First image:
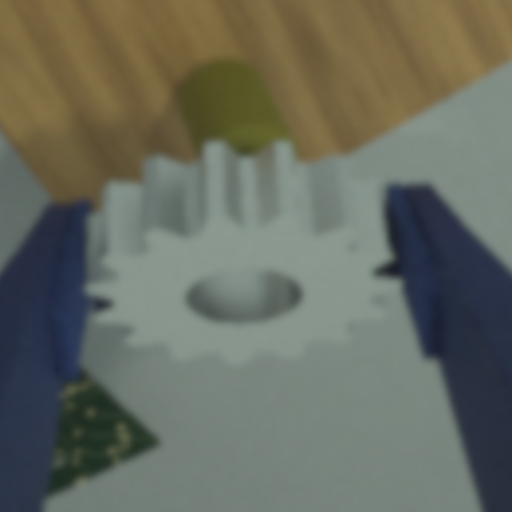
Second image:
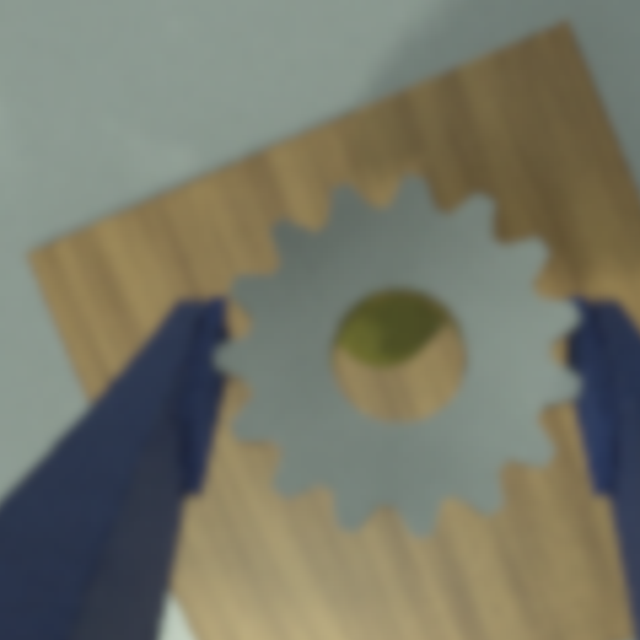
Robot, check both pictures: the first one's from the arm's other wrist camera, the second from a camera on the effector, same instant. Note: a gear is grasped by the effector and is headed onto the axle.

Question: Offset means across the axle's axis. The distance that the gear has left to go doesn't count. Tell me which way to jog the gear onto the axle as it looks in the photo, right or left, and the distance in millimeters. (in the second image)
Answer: Left, 5 millimeters
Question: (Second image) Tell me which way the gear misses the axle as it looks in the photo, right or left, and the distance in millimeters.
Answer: Right, 5 millimeters
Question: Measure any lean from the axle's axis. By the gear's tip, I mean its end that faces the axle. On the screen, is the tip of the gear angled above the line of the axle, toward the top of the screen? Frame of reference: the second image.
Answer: No
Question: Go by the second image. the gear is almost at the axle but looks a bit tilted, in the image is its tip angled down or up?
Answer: its tip is angled down.
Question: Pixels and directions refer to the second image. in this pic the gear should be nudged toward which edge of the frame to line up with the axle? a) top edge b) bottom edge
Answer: a
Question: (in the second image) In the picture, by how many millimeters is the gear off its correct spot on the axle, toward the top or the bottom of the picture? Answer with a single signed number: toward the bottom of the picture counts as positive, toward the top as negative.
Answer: +3 mm
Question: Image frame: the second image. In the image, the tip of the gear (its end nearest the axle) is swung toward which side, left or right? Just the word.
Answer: left
